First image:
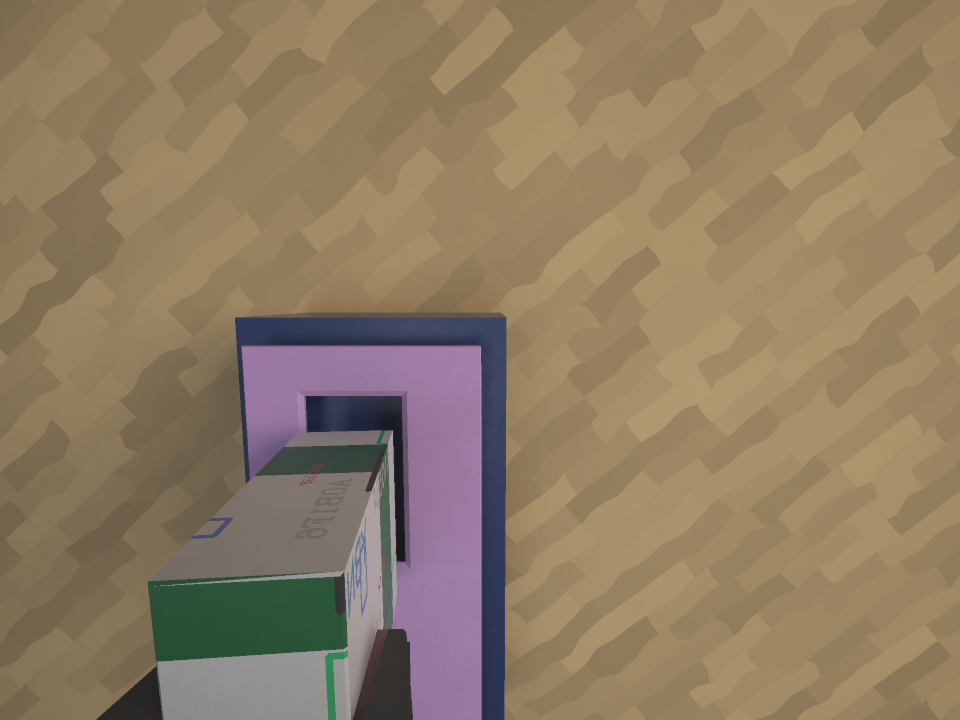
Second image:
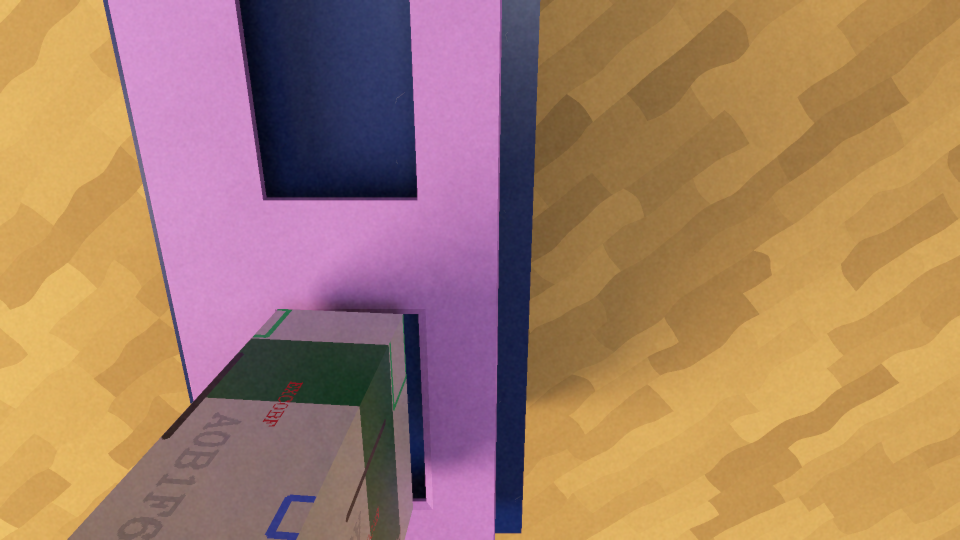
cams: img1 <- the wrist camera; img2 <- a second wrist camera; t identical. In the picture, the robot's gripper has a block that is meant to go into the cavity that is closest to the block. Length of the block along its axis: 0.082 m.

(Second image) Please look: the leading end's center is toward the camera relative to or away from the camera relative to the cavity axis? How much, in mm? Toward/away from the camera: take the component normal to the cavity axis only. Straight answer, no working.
toward, 7.2 mm
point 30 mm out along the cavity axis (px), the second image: [336, 497]
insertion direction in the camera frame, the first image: [0.00, -0.13, 0.99]
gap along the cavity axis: 8.8 mm
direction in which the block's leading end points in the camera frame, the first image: [-0.09, -0.14, 0.99]
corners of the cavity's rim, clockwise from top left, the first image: [302, 396], [401, 396], [404, 564], [310, 564]
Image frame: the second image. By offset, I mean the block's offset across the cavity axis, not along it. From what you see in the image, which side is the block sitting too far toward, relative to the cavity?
The left
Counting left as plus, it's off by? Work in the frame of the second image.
2.7 mm
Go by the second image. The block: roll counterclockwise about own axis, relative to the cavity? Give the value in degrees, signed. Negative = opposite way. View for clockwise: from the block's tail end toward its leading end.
0
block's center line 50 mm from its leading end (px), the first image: [310, 611]
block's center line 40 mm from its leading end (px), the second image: [291, 533]
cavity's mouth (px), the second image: [360, 417]
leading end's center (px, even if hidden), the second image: [350, 413]
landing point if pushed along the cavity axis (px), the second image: [356, 393]
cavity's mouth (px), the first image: [354, 482]
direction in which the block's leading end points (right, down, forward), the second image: [0.09, -0.37, 0.92]
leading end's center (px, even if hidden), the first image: [349, 514]
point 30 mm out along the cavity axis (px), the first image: [327, 521]
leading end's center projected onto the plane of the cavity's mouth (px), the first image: [356, 503]
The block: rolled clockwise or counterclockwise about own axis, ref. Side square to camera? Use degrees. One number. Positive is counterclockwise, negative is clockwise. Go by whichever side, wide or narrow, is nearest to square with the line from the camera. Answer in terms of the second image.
26
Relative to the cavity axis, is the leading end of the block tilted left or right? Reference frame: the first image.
left
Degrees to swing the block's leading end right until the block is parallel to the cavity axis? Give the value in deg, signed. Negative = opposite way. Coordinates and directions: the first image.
5
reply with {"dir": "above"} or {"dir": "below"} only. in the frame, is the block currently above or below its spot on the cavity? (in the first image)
{"dir": "below"}
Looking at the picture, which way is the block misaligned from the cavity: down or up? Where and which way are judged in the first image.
Down
